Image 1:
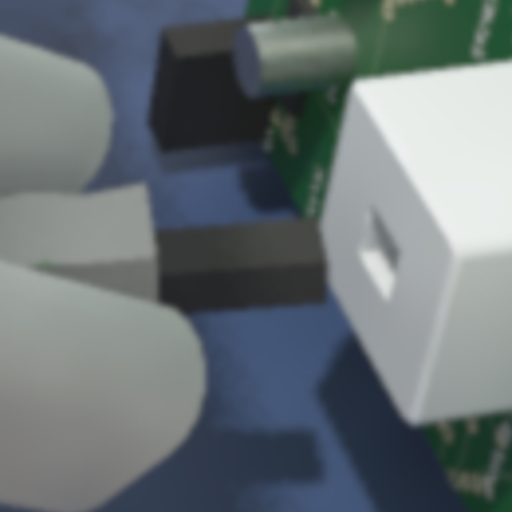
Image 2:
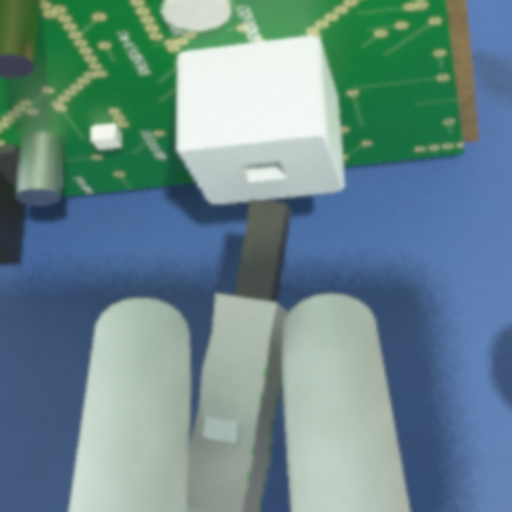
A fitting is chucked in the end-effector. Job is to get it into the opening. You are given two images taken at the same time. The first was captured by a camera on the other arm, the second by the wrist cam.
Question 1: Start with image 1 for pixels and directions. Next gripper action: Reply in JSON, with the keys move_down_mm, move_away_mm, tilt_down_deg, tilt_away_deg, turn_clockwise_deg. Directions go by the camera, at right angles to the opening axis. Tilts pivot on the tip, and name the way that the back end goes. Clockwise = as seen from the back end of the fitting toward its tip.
{"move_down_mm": 0.0, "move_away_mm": 1.2, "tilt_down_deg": 4, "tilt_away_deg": -16, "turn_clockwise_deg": -1}

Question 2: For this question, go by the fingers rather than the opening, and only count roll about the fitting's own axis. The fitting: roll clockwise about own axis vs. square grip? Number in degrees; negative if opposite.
-12
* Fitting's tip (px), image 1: [323, 260]
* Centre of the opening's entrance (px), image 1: [379, 252]
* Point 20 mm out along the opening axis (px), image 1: [60, 297]
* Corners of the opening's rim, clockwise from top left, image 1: [371, 205], [399, 251], [387, 299], [360, 253]
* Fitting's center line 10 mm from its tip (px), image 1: [152, 273]
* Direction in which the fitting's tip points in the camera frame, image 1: [0.99, -0.09, -0.09]
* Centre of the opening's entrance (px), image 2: [263, 171]
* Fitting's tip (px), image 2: [271, 204]
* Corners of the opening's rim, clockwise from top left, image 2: [240, 165], [279, 161], [286, 177], [248, 181]
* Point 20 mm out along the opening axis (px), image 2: [271, 368]
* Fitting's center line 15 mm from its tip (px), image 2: [246, 358]
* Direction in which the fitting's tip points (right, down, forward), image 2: [0.17, -0.91, 0.38]
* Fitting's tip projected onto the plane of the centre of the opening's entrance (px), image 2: [270, 167]
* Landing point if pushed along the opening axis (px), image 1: [387, 251]
